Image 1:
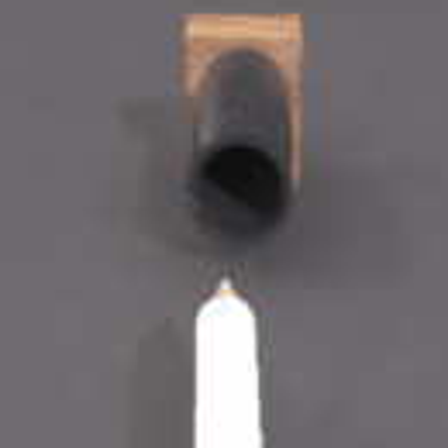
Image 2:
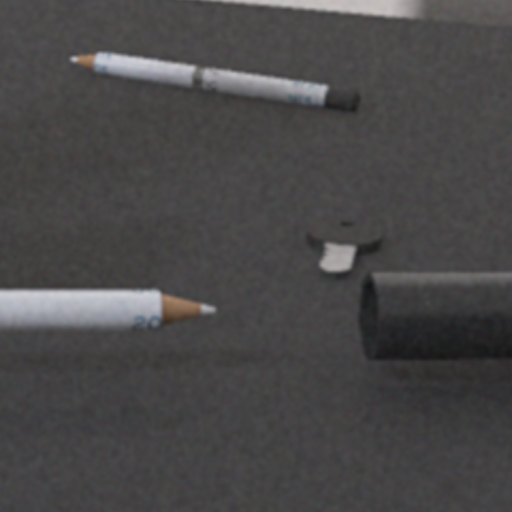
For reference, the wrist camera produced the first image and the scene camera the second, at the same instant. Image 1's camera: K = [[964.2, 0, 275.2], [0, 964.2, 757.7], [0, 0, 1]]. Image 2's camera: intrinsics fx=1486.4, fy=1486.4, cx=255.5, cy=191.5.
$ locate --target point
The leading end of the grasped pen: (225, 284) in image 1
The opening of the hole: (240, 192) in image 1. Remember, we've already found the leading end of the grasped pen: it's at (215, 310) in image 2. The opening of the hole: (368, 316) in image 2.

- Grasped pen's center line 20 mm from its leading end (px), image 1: (226, 355)
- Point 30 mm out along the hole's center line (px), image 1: (236, 281)
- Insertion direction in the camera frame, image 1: [0.00, -0.80, 0.59]
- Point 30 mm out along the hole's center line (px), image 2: (227, 317)
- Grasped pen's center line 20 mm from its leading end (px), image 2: (118, 310)
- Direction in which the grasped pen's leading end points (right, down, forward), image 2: [0.98, 0.01, 0.21]
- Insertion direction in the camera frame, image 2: [0.99, 0.01, 0.17]
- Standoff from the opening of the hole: 3.25 cm
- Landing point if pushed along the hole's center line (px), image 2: (367, 309)
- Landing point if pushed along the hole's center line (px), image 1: (231, 186)
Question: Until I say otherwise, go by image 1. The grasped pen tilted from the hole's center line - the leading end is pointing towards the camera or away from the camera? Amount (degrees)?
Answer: 1.2 degrees away
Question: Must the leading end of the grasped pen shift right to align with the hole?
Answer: Yes
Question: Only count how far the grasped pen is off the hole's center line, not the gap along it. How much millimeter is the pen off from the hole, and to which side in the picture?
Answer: 1.6 mm to the left
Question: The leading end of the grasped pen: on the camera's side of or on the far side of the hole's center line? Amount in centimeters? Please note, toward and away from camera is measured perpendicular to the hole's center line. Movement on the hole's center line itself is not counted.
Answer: 0.08 cm to the camera's side
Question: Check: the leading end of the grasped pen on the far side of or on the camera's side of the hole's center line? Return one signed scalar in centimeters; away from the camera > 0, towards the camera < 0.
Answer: -0.08
